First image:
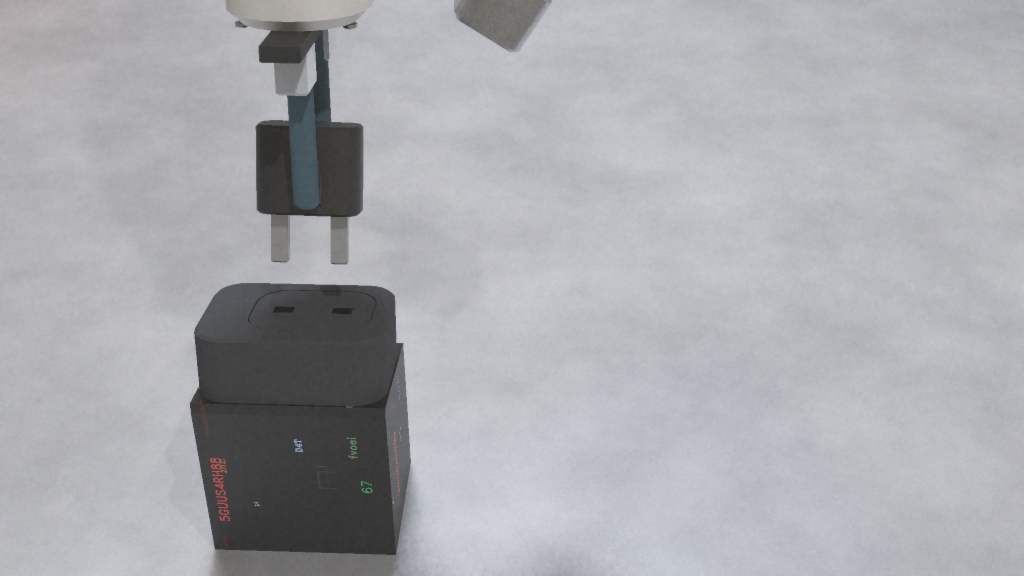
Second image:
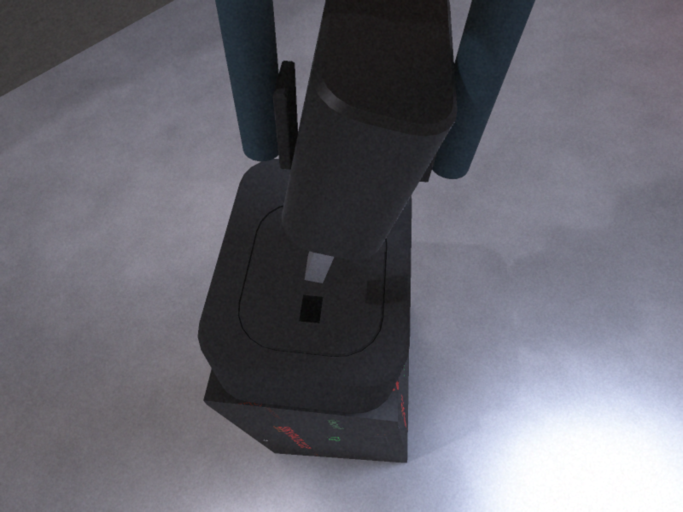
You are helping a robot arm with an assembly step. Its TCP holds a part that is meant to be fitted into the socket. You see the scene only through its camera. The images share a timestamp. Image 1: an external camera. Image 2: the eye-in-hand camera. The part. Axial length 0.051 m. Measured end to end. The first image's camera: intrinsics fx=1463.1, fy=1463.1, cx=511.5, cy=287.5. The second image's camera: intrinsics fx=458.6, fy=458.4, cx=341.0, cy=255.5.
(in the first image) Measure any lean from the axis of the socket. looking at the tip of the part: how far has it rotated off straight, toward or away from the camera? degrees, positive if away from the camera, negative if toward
-11°
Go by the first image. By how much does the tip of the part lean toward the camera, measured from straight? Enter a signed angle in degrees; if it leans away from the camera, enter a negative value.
11°
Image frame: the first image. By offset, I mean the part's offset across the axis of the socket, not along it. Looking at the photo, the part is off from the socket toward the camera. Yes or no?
No
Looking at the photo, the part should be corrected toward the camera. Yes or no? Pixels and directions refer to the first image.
Yes
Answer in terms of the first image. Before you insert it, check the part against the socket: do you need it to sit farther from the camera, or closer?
Closer
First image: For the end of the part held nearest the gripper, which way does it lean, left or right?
right
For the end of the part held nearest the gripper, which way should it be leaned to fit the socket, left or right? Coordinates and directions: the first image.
left
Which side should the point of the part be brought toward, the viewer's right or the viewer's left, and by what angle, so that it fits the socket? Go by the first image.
The viewer's right, 3°
